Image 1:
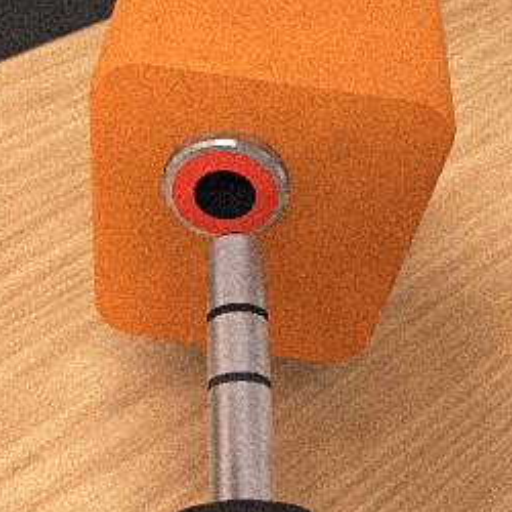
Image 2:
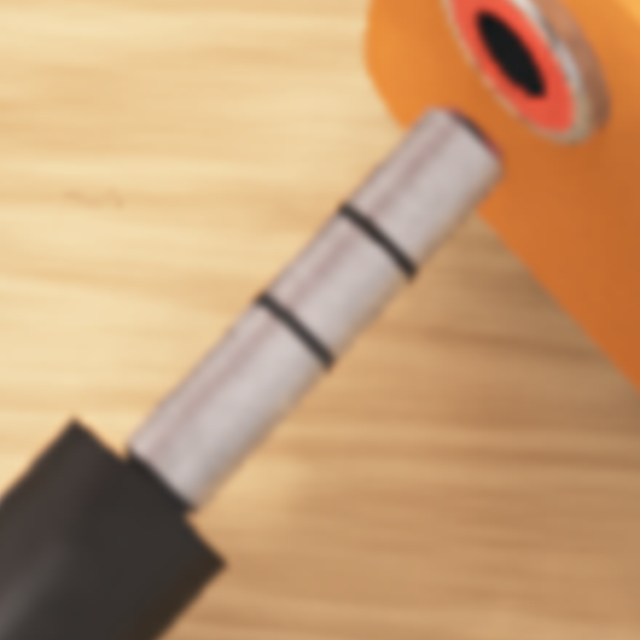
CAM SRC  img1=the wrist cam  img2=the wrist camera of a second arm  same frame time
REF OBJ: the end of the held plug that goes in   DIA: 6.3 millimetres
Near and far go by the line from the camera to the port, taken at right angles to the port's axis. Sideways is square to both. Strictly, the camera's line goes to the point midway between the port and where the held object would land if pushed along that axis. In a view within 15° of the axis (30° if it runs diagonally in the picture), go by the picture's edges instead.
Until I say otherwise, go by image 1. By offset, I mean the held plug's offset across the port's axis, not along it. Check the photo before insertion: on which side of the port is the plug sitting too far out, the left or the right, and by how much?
The right, 1.8 mm
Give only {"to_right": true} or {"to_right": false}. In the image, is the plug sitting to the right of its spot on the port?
{"to_right": true}
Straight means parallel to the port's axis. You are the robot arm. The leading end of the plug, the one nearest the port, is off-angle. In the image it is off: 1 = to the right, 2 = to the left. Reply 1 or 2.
2
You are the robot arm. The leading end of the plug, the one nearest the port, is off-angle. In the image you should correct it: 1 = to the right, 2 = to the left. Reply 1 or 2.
1
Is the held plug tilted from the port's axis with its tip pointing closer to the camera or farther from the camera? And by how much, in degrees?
closer, 13 degrees
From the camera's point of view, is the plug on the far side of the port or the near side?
The far side
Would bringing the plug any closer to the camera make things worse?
No
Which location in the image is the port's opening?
(224, 195)
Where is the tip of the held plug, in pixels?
(235, 242)
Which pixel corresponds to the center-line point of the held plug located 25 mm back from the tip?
(241, 465)
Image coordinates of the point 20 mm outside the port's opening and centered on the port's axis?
(205, 337)
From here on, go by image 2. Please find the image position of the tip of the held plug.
(476, 131)
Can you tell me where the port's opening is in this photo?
(510, 53)
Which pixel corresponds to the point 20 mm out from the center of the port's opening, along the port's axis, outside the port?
(262, 232)
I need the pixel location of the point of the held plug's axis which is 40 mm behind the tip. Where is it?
(38, 613)
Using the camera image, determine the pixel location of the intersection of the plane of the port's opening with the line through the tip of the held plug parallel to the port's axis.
(526, 95)
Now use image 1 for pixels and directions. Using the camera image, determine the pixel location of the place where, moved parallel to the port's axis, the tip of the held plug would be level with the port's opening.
(238, 216)
